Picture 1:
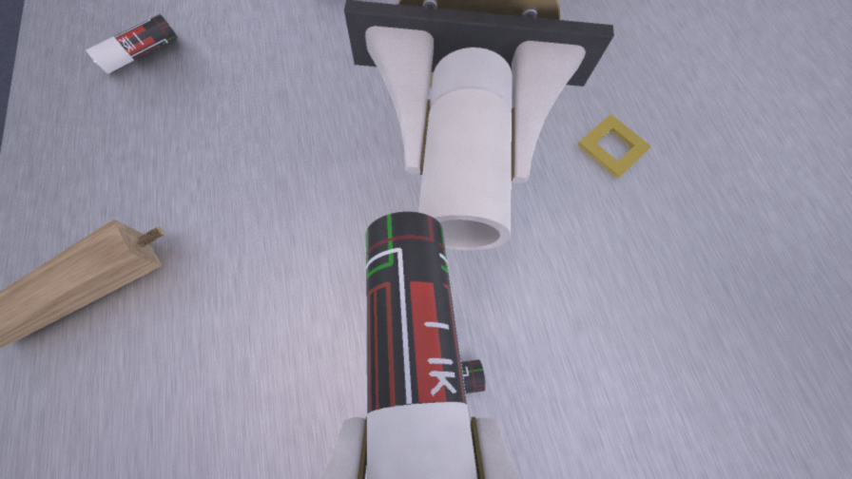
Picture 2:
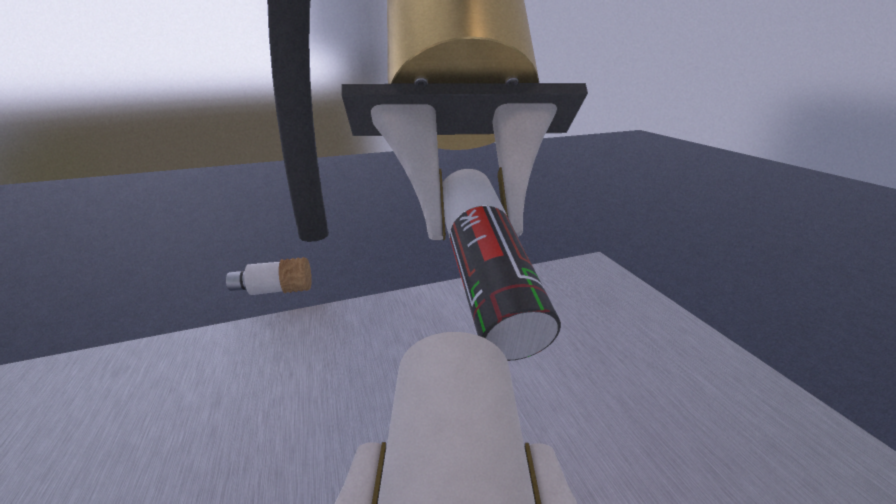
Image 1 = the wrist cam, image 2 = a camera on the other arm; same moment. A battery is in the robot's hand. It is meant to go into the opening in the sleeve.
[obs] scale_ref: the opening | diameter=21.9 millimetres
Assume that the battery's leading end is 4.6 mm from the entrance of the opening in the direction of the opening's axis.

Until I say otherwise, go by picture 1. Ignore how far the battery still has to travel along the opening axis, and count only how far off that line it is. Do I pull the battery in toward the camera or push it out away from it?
Push it out away from the camera, 8.8 mm.

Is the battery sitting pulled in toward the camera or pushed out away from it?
Pulled in toward the camera, 8.8 mm.

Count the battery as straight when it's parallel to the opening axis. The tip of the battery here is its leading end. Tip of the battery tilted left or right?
Left

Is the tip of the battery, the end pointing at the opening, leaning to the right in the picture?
No

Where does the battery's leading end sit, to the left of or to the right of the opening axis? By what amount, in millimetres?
left, 16.7 mm

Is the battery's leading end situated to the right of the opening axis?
no

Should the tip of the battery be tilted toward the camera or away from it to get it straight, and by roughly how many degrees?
Toward the camera, 11.4°

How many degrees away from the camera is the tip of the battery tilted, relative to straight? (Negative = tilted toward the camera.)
11.4°

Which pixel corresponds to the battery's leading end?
(404, 233)

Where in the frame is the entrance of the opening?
(462, 234)

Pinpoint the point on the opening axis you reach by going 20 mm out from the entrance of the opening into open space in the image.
(458, 300)

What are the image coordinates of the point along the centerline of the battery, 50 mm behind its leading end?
(419, 440)

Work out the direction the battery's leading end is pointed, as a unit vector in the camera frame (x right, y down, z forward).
[-0.09, -0.85, 0.51]

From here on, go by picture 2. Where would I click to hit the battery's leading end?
(521, 337)

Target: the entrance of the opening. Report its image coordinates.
(453, 374)

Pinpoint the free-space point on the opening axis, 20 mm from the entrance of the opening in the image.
(453, 323)

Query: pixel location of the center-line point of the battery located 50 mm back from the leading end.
(476, 222)

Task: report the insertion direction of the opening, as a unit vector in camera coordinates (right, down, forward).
[0.00, 0.49, -0.87]

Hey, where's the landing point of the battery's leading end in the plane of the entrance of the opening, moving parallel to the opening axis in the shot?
(524, 350)

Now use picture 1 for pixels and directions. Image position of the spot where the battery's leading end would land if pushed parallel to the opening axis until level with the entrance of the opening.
(406, 218)
